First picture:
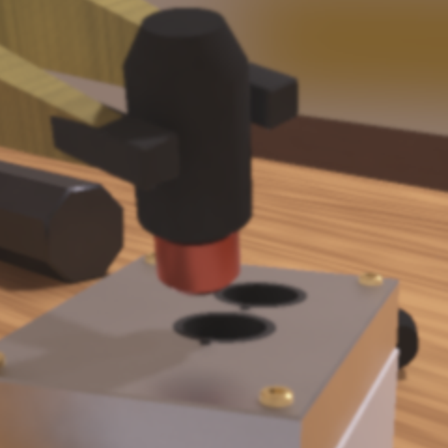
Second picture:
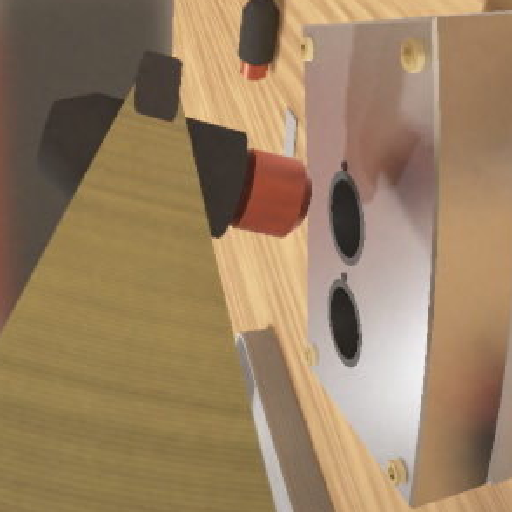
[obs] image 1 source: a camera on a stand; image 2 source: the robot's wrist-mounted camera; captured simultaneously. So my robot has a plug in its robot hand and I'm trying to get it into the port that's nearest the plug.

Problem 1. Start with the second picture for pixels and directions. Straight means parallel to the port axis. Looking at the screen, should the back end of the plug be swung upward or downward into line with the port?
downward
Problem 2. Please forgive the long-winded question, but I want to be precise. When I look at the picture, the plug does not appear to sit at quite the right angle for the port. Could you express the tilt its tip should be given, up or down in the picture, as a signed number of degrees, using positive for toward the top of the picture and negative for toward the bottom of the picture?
+18°
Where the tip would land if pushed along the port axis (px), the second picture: (351, 195)
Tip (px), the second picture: (300, 201)
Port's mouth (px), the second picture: (345, 218)
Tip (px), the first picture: (199, 279)
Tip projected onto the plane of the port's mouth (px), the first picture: (198, 333)
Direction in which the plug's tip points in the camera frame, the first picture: [0.00, 0.83, 0.55]
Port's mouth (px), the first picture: (224, 326)
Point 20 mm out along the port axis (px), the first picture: (226, 222)
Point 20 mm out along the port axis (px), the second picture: (247, 230)
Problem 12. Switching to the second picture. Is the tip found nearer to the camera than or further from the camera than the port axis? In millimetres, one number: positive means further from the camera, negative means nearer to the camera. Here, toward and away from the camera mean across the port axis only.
-4.6
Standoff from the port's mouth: 10.2 mm
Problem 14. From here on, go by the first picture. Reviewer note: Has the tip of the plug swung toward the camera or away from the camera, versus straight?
The tip has swung 18° away from the camera.
